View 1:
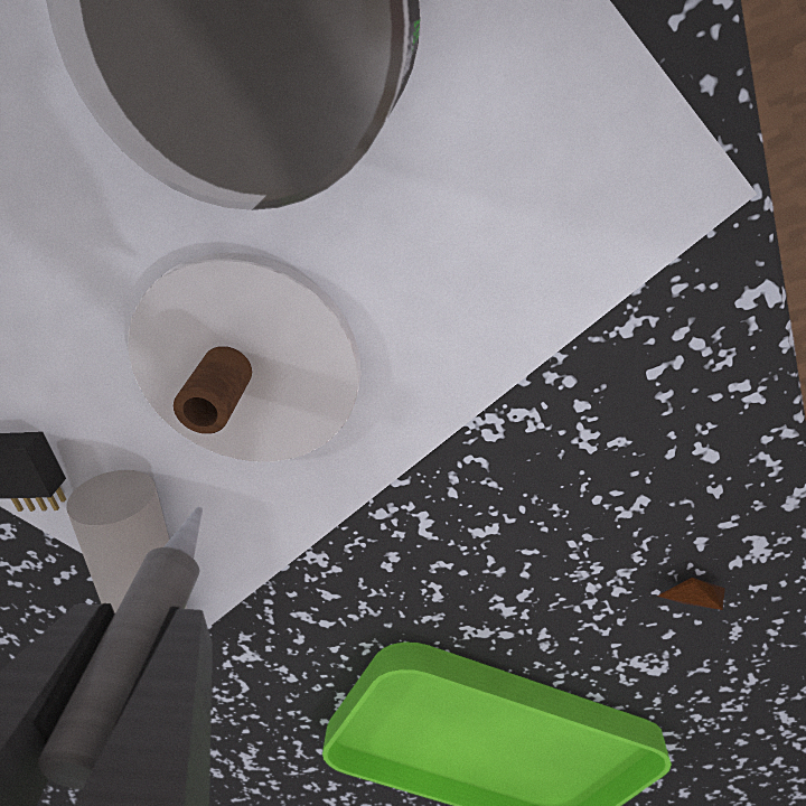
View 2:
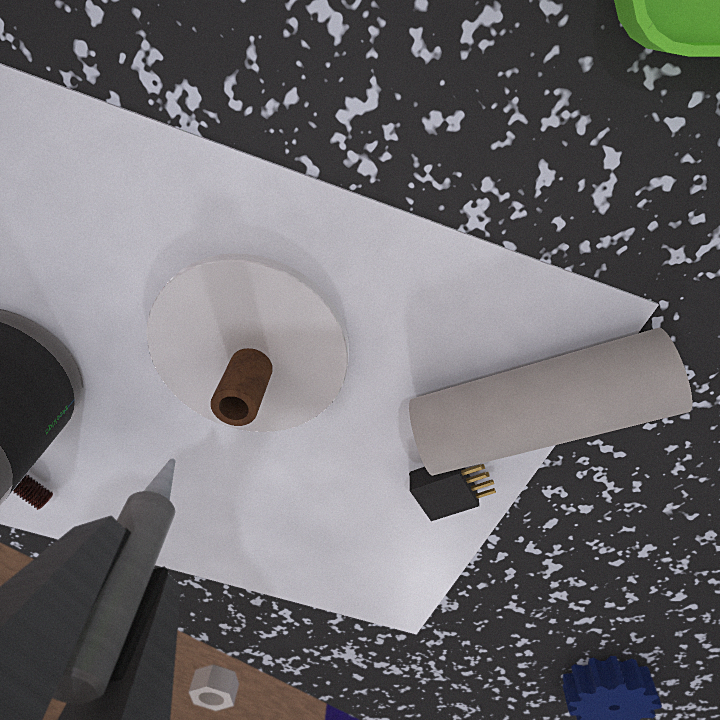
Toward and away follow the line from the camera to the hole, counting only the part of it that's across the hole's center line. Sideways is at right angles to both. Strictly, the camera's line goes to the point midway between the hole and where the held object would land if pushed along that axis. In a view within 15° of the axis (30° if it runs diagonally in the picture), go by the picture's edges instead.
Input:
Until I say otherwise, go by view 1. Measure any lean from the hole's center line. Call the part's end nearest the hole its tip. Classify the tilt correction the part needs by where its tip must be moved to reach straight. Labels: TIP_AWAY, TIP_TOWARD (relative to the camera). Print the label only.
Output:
TIP_AWAY

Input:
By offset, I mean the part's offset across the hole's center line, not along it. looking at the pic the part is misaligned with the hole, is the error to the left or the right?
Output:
to the right
